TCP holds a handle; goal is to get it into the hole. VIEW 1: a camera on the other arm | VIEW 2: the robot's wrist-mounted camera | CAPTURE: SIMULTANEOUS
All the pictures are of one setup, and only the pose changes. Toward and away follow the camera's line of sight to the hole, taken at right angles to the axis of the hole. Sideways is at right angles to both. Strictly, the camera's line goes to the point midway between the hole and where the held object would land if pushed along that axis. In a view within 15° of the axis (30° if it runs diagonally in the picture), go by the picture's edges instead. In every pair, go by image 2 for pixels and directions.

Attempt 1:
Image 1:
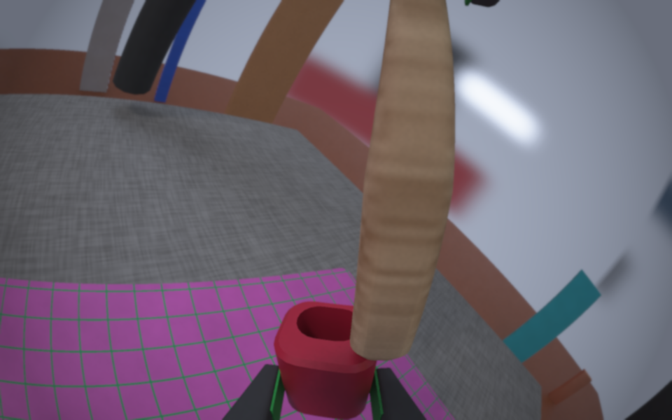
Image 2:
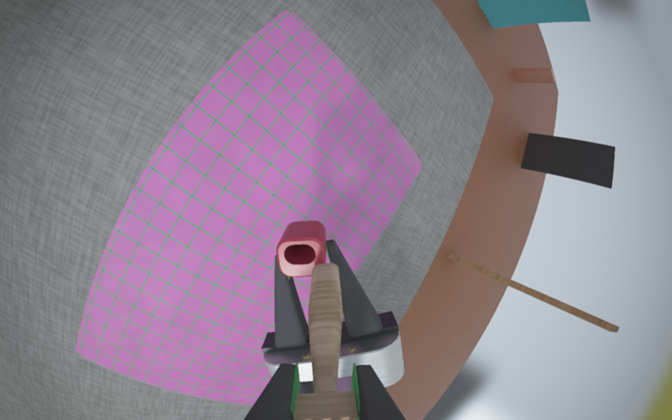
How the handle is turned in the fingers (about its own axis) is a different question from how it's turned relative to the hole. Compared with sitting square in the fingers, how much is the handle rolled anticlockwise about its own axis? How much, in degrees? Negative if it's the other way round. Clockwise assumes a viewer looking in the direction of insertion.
8
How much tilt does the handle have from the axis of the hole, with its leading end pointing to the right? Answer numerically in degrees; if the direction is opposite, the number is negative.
-1
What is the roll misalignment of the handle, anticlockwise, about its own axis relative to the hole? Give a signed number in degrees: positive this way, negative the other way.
3

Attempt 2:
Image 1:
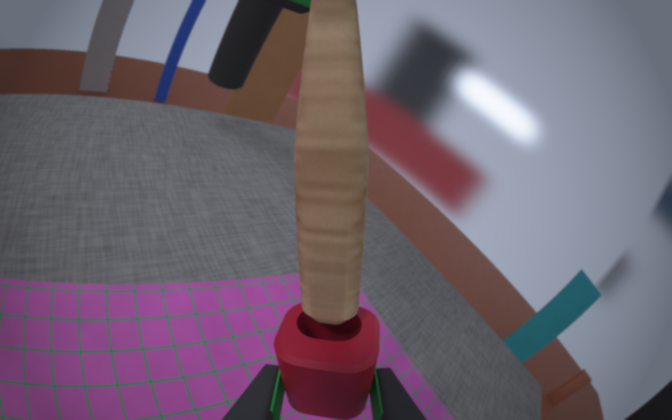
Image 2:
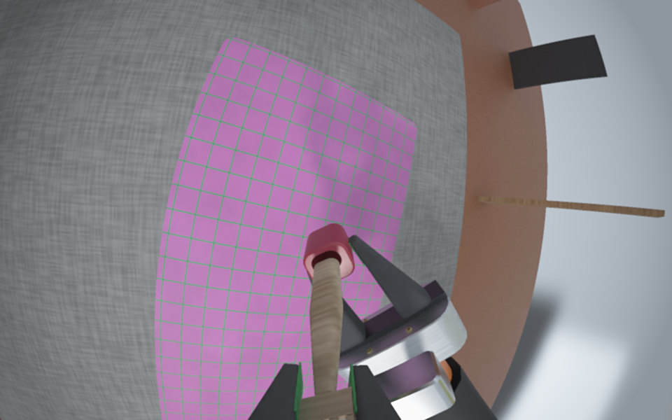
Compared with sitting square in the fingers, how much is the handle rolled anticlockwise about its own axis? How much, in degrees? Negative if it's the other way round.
27
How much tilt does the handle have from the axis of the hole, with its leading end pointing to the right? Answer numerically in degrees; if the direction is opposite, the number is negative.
0
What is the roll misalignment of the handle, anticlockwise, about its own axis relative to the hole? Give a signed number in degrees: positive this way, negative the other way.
0

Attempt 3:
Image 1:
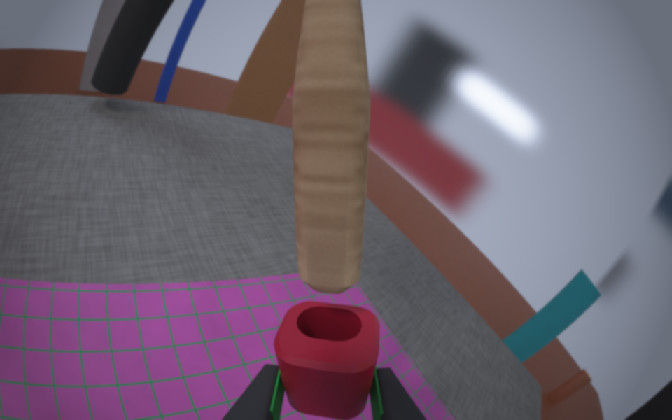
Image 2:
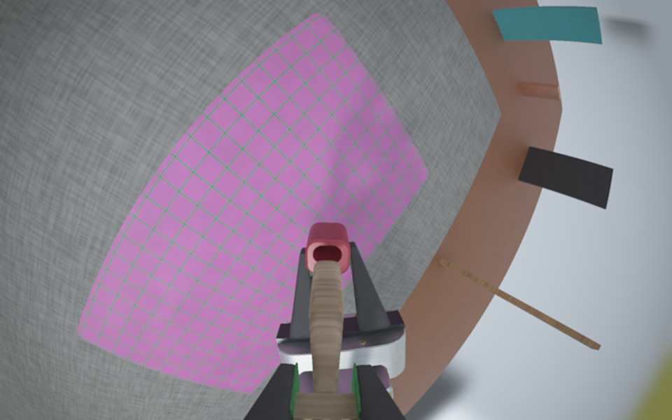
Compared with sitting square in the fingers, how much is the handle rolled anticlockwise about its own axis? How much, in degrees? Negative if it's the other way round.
0
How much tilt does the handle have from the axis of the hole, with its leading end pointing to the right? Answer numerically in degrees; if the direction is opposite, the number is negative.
0
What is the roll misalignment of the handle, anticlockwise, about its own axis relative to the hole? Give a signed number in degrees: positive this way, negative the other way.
0

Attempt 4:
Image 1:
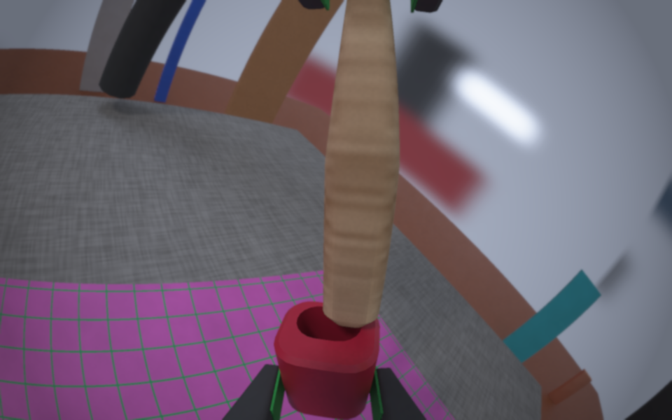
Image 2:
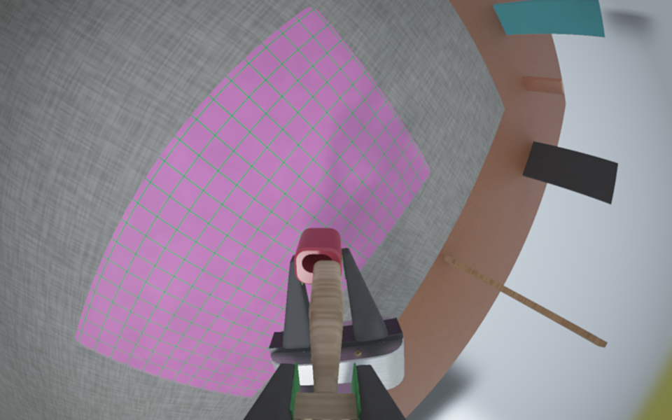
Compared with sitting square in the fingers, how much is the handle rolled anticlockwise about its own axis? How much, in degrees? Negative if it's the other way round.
0
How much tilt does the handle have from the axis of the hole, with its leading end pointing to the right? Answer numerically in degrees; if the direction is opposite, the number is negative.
-1
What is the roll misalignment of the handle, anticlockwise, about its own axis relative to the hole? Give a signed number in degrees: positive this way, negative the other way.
-1

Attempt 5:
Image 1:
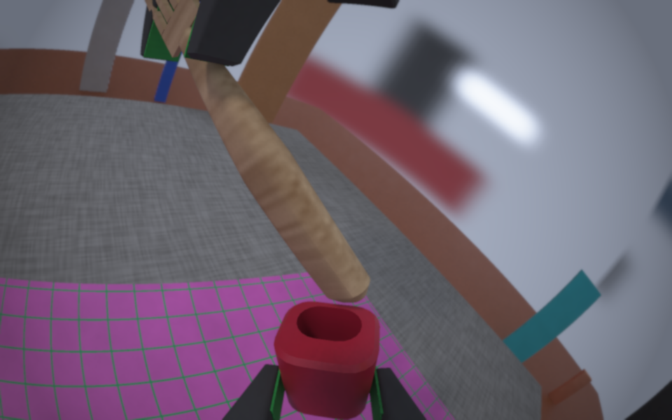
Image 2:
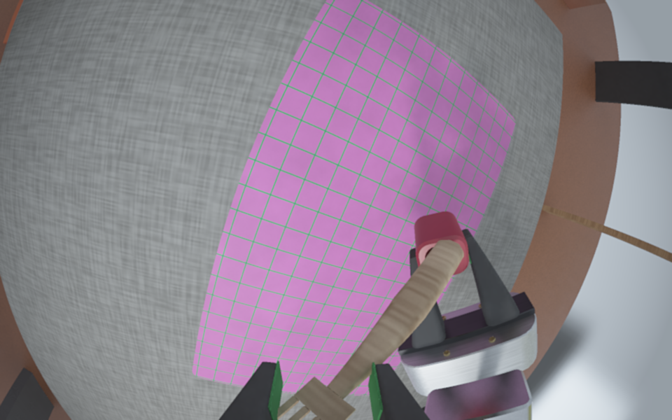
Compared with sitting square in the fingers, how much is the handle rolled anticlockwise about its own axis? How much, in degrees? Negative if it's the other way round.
10
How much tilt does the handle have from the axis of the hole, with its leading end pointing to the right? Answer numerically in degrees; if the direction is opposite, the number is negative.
32
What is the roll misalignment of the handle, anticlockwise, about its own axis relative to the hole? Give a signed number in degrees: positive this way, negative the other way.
-20

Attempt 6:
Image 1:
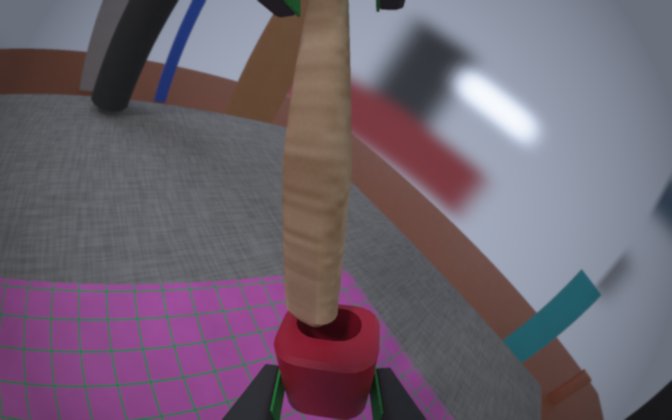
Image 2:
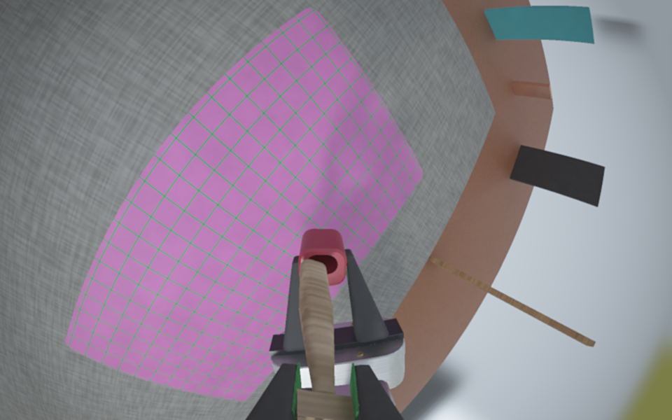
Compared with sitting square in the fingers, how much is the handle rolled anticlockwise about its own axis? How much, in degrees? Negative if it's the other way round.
-20
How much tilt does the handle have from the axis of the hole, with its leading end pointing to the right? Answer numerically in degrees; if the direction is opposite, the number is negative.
-3
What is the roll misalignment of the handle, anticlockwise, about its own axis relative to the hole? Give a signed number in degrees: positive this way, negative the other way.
-20
